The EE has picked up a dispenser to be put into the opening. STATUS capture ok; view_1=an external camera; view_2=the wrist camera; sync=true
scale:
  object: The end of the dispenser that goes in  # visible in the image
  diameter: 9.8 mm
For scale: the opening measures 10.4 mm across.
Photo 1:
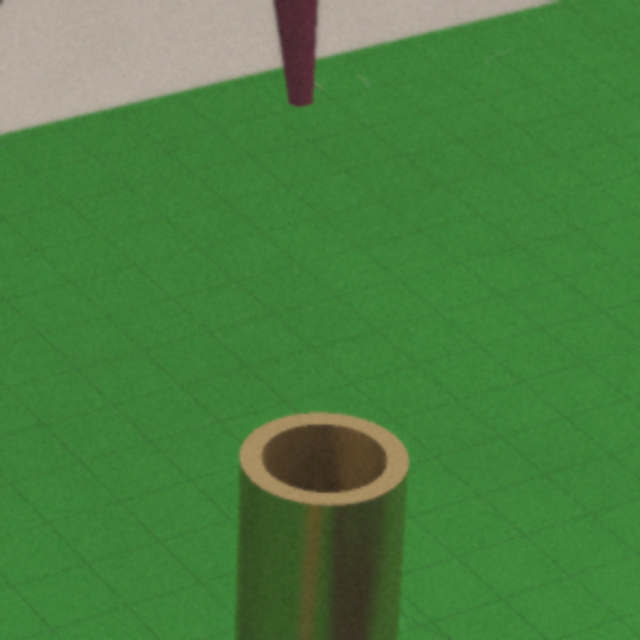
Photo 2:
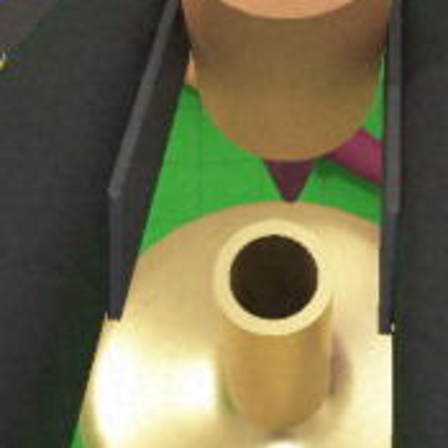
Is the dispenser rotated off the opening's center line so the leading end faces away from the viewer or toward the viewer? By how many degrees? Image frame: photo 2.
9° away
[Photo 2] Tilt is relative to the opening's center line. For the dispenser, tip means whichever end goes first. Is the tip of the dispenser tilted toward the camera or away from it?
away
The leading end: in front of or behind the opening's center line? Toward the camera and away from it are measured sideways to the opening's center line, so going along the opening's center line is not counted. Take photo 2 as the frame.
in front
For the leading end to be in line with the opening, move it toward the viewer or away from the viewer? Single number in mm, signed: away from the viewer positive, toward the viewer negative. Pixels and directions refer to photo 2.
2.5
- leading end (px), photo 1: (301, 102)
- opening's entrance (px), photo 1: (324, 458)
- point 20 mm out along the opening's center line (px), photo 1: (334, 247)
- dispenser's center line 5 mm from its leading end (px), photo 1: (297, 40)
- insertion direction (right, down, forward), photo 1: [-0.05, 0.83, 0.55]
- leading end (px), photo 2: (290, 193)
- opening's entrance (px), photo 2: (273, 277)
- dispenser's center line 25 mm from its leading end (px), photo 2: (289, 130)
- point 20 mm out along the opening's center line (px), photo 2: (271, 214)
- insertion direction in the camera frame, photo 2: [-0.07, 0.40, 0.92]
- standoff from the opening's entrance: 32.2 mm
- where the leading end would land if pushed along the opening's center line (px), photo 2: (292, 297)
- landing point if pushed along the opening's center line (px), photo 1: (287, 450)
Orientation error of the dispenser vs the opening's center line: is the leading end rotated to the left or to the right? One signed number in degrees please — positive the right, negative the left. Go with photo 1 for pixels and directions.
5
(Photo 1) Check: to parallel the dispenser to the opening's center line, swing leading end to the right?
no
